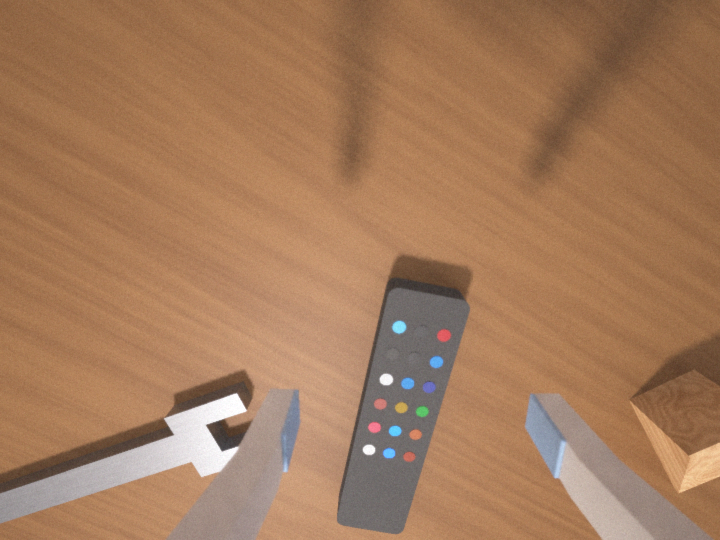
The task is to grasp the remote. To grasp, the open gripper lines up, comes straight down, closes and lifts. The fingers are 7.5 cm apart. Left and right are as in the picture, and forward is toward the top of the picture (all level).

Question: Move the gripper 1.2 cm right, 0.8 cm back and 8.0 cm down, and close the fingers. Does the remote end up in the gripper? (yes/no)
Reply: yes

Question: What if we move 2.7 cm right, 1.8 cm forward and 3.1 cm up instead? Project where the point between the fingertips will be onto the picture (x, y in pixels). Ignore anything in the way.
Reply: (545, 431)

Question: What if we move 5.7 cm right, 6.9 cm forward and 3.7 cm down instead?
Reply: (563, 186)

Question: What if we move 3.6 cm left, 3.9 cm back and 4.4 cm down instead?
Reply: (322, 417)

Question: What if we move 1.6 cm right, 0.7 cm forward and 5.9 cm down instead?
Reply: (432, 316)
